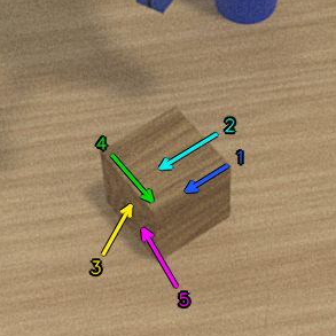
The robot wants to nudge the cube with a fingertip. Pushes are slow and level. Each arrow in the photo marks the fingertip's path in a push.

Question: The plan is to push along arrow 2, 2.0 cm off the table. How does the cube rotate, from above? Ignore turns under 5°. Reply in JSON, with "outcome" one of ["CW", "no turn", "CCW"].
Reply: {"outcome": "CCW"}
